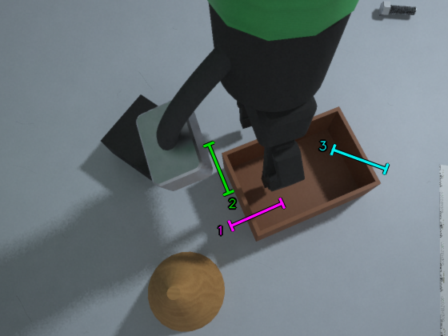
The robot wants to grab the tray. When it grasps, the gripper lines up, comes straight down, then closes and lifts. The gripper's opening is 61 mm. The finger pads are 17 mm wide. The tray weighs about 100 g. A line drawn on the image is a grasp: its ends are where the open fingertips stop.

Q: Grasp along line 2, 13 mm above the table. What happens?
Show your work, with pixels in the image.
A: Open fingertips: (208, 144) and (228, 192)
Way in: a finger hits the tray at (235, 181).
Answer: A finger hits the tray on the way in.
